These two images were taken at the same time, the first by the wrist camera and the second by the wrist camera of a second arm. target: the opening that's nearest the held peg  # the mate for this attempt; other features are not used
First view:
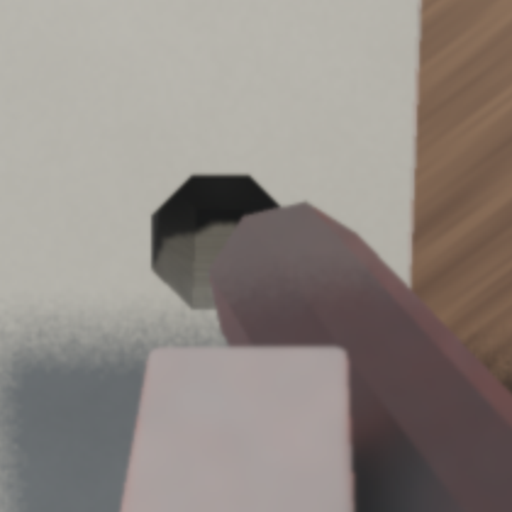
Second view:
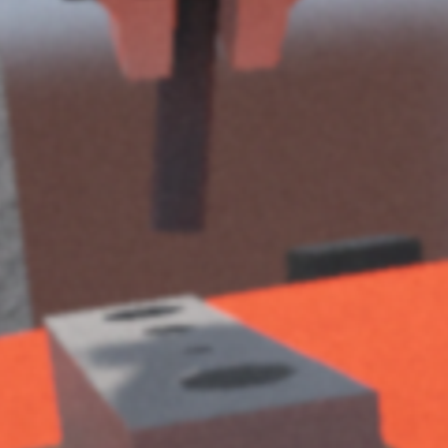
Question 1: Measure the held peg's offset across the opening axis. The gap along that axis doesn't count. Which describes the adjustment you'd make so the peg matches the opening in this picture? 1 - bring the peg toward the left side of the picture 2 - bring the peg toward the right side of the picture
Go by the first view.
1

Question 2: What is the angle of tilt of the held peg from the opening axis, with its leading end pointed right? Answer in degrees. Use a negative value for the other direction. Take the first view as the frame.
-9

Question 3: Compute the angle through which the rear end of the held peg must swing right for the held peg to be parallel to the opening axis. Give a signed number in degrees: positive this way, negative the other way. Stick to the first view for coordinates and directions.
-9

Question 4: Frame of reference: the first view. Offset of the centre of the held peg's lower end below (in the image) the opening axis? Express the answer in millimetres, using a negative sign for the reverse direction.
-2.6
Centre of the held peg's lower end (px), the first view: (289, 282)
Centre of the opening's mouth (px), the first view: (220, 242)
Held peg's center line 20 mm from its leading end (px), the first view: (349, 363)
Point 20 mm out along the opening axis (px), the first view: (221, 309)
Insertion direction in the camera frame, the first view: [0.00, -0.35, 0.94]
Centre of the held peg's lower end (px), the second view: (177, 232)
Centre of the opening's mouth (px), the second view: (167, 329)
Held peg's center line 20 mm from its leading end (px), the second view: (182, 144)
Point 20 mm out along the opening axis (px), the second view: (157, 242)
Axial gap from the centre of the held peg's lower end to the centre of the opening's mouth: 21.5 mm
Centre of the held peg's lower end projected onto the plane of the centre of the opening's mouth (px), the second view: (187, 324)
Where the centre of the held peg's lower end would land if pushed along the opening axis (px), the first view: (280, 214)

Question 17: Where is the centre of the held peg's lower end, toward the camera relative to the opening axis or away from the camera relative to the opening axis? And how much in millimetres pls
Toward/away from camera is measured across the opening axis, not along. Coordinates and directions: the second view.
3.5 mm away

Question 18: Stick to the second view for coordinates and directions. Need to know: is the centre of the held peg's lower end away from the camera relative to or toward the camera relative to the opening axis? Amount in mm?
3.5 mm away
